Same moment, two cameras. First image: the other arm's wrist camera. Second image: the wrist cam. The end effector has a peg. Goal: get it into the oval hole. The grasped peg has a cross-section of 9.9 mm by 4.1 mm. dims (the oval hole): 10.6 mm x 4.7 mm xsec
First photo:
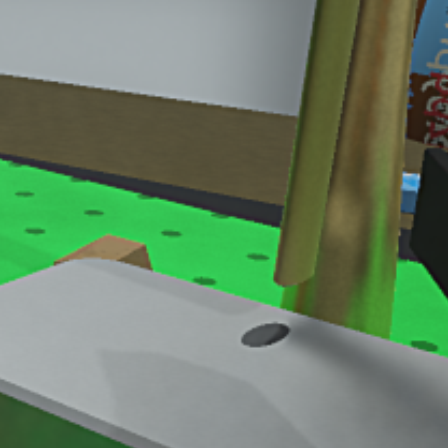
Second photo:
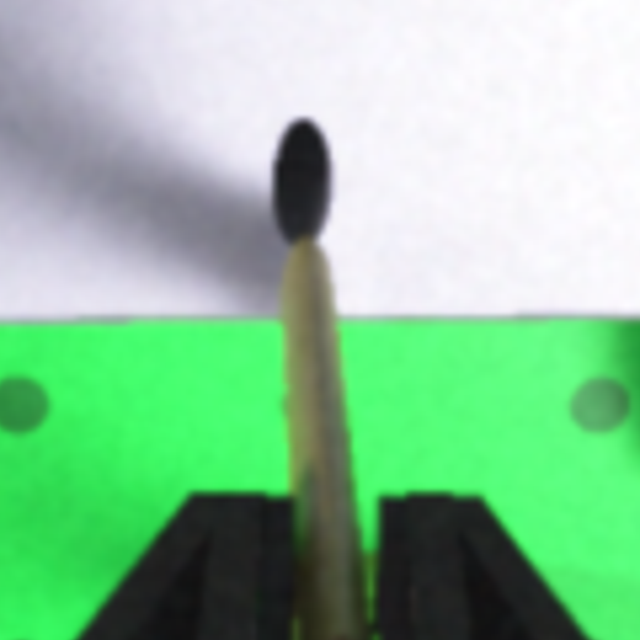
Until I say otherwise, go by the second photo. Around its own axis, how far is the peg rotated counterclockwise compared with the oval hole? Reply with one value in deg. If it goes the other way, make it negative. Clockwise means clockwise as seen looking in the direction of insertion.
1

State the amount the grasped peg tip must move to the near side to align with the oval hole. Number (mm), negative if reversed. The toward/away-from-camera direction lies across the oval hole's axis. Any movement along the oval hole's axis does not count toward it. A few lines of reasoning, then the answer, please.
The second photo: tip at (307, 298), oval hole at (302, 183)
The first photo: tip at (293, 278), oval hole at (265, 334)
Let g be the gap along the axis, d the offset away from the second photo's camera, and s the offset to the right in the second photo
s ≈ -1.1 mm
In the second photo it looks 8.4 mm out along the axis: 0.29 g + 0.96 d + 0.01 s = 8.4
In the first photo it looks 8.2 mm out along the axis: 0.93 g + 0.36 d + 0.09 s = 8.2
Solving: g = 6.3 mm, d = 6.9 mm
So: 6.9

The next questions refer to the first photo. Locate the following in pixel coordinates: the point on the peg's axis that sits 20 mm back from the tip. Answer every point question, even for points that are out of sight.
(316, 137)

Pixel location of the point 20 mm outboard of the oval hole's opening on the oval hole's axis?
(283, 191)

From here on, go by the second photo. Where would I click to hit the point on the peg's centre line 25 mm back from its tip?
(317, 427)

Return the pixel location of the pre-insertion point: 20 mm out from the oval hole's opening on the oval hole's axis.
(318, 268)

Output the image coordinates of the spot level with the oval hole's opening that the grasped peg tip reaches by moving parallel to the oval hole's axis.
(303, 271)

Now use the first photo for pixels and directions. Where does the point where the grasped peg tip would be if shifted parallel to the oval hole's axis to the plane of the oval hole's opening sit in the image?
(287, 320)
